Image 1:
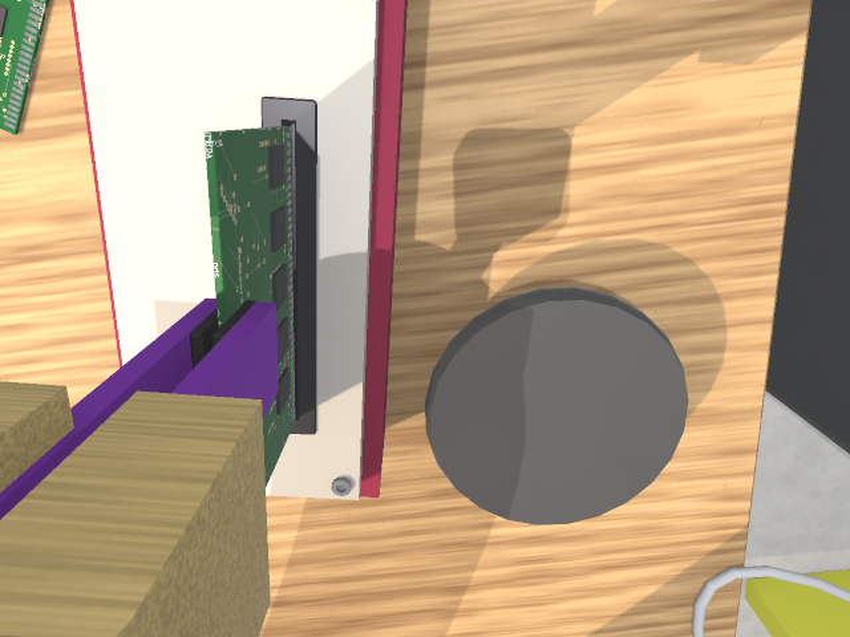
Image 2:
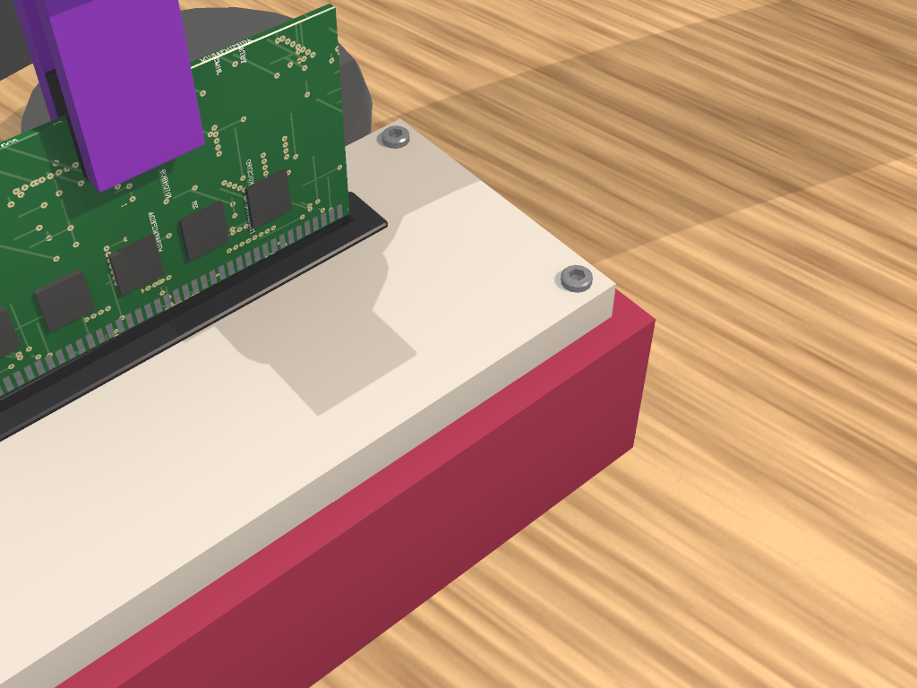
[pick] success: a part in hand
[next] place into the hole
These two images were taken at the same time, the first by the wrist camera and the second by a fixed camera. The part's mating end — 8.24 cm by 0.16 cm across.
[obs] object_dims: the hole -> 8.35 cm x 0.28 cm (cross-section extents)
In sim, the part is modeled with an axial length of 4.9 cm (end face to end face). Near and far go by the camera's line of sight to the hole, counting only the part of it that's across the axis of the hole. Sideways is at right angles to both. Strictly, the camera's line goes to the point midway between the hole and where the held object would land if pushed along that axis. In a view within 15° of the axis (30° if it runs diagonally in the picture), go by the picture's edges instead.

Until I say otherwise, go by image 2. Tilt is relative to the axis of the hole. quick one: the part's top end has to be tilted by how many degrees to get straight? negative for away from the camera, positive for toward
-2°
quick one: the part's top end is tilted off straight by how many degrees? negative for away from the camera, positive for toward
+2°
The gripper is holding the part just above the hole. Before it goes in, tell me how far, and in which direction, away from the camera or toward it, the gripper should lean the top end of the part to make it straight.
2 degrees, away from the camera
